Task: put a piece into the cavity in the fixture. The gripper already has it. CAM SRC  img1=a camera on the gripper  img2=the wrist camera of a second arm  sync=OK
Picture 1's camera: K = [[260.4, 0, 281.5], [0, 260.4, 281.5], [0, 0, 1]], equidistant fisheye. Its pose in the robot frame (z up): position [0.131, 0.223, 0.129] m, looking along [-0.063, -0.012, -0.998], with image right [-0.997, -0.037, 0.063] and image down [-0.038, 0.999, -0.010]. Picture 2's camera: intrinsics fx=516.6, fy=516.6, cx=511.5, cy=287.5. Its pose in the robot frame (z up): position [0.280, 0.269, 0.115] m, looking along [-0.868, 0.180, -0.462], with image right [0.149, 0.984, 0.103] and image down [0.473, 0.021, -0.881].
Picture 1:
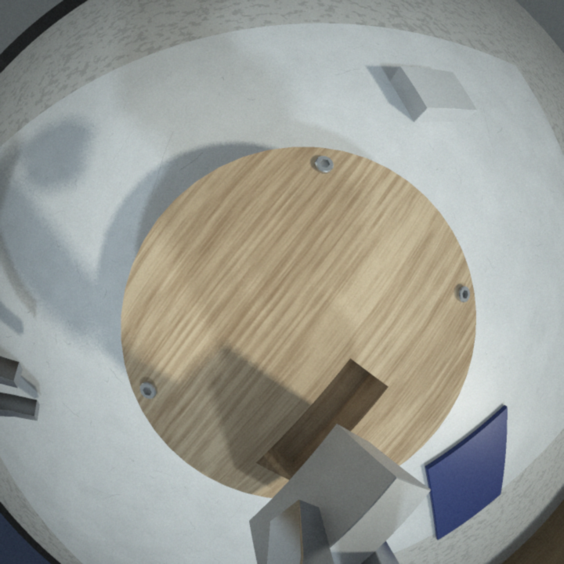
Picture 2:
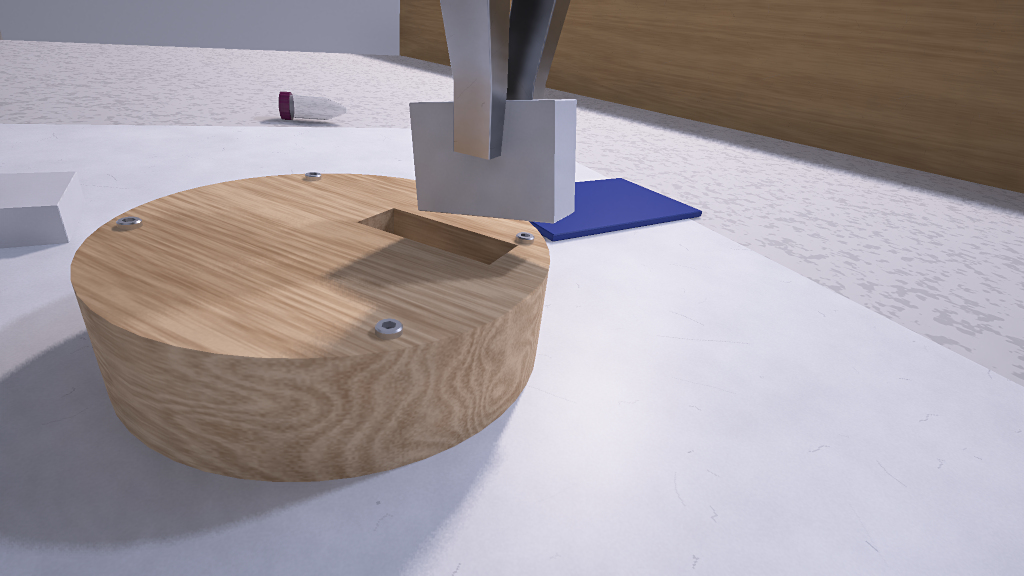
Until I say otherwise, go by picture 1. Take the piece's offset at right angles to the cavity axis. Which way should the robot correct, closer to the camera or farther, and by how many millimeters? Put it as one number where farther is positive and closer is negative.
-16.6 mm
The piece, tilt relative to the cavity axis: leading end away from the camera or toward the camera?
Away
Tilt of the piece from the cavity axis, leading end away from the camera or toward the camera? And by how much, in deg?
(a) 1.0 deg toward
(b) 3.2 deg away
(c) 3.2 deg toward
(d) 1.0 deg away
b
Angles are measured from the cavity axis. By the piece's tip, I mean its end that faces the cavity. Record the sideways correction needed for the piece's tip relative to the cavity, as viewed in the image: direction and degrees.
Right, 9.6°
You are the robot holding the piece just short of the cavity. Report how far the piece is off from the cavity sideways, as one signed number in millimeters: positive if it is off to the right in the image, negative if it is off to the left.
-10.5 mm
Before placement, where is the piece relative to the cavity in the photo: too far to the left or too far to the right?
It's too far to the left.
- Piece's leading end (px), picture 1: (309, 485)
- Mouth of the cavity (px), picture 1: (322, 429)
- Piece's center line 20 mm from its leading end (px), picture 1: (329, 520)
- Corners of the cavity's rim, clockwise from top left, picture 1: (350, 358), (388, 386), (297, 483), (255, 462)
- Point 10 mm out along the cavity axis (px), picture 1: (328, 443)
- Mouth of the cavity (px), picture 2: (436, 233)
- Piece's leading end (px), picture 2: (494, 211)
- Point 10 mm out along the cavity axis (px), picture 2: (437, 206)
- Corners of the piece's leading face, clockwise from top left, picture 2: (418, 210), (446, 201), (574, 212), (554, 223)
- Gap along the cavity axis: 0.0109 m
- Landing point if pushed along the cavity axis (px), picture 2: (491, 241)
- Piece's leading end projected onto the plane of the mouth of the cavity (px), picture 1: (305, 467)
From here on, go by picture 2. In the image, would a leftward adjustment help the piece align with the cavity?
Yes
